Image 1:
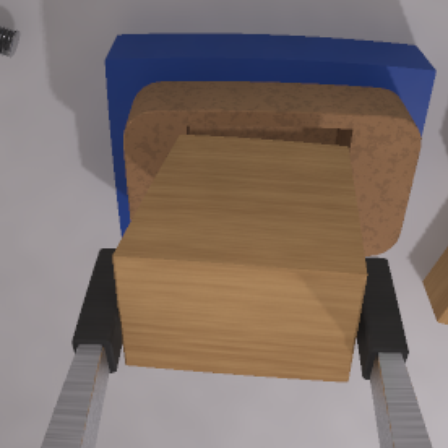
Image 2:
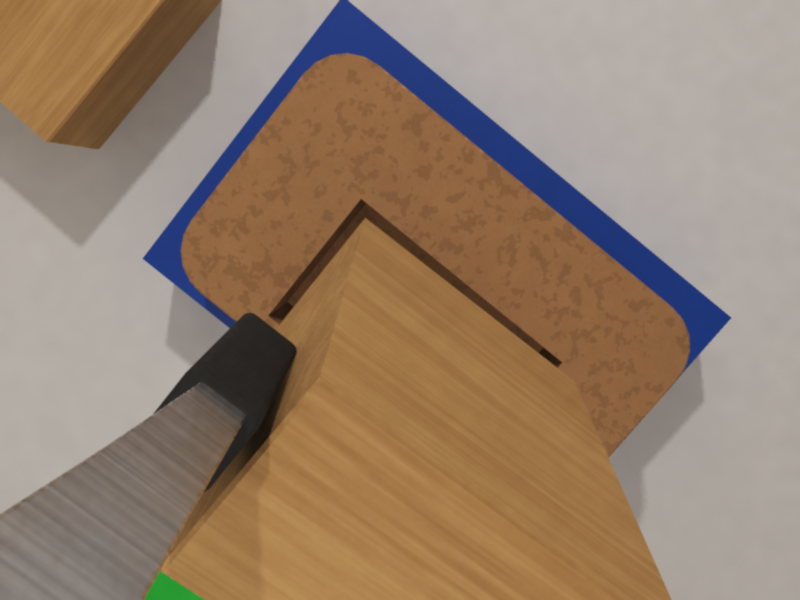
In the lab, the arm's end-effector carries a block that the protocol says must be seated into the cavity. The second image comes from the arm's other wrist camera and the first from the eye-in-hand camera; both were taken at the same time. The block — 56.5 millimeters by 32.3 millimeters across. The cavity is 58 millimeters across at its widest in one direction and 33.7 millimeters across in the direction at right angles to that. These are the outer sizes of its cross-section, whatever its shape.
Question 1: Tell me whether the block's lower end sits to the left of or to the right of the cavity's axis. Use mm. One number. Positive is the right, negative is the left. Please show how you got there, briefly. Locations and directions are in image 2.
Leading end at [423, 356], cavity at [414, 339]
Gap along the axis ≈ 10.4 mm
Pushed straight in, it lands at [424, 348]
Its miss has a component of 9.6 px to the right
Scale that way ≈ 4.44 px/mm
Offset = 9.6 / 4.44 = 2.2 mm
Final answer: 2.2

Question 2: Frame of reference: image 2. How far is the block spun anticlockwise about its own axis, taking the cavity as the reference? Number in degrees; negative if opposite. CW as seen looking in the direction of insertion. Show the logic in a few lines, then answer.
Across its leading end, its midline runs from [319, 278] to [521, 431]
Matched to the cavity, that would run from [319, 278] to [521, 431]
So it's rolled about 0°
Final answer: 0

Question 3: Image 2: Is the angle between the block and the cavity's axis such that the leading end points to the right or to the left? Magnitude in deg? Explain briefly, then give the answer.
Leading end at [423, 356]
50 mm back along its center line: [425, 478]
If it were straight, that would be at [419, 419]
The difference has a component of 5.8 px to the right
At about 6.51 px/mm, that's 5.8 / 6.51 = 0.9 mm
Its back end leans asin(0.9 / 50) = 1° that way, so its leading end points to the left
Final answer: left, 1°

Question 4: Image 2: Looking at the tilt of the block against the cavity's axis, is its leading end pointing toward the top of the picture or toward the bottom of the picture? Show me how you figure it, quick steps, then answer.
Leading end at [423, 356]
50 mm back along its center line: [425, 478]
If it were straight, that would be at [419, 419]
The difference has a component of 61.0 px toward the bottom of the picture
At about 6.32 px/mm, that's 61.0 / 6.32 = 9.7 mm
Its back end leans asin(9.7 / 50) = 11° that way, so its leading end points toward the top of the picture
Final answer: up

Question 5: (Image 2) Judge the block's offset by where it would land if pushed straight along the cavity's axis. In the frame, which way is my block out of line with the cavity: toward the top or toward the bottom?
bottom

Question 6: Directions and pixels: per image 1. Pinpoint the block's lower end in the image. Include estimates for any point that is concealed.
[261, 182]

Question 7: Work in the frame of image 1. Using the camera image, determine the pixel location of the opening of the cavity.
[267, 167]

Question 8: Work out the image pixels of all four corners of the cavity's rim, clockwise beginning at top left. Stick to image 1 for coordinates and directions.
[186, 125], [353, 129], [340, 207], [188, 206]

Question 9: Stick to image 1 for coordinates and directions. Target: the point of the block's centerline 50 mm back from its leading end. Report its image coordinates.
[247, 256]

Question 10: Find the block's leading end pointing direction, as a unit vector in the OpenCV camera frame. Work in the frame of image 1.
[0.00, -0.59, 0.80]

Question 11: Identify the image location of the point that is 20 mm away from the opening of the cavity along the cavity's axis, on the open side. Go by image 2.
[412, 355]

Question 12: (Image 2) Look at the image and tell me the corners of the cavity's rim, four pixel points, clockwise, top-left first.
[361, 198], [562, 362], [466, 474], [268, 315]

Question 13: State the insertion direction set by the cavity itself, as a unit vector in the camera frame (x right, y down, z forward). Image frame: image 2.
[0.04, -0.12, 0.99]

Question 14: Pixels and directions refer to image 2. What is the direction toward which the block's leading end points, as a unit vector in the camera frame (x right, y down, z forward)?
[0.02, -0.31, 0.95]

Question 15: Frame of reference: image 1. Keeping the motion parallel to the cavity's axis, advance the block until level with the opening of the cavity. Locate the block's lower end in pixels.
[259, 167]

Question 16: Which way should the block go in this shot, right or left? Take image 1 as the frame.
It should go right.
